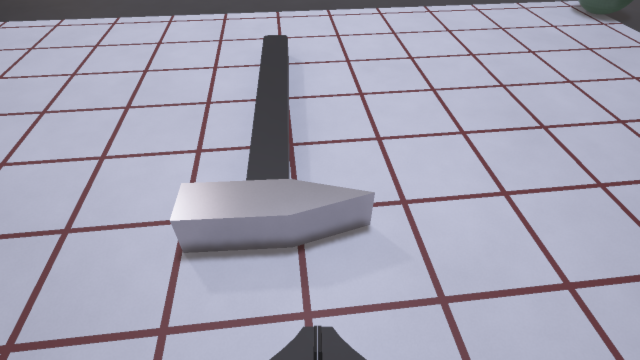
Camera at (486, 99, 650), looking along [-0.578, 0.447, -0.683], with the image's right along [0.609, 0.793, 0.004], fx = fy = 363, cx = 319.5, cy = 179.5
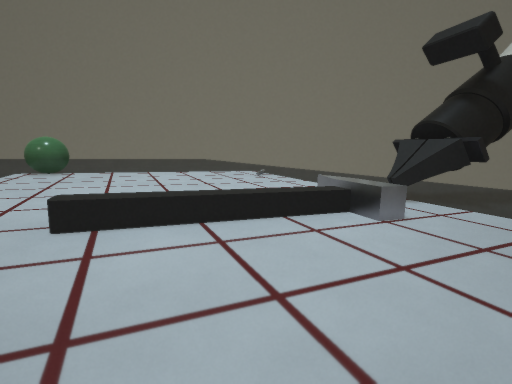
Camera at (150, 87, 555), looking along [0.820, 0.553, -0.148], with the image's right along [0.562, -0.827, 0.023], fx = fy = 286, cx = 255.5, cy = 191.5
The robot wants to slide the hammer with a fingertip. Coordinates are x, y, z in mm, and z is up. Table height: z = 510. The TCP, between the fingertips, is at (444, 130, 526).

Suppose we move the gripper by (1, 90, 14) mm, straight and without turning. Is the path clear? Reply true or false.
true
